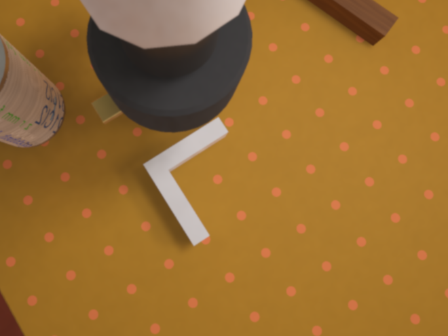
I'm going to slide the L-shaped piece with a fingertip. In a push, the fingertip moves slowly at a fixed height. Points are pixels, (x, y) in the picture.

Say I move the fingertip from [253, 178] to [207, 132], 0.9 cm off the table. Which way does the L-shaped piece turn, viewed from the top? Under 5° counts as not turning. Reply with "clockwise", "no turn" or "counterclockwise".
counterclockwise
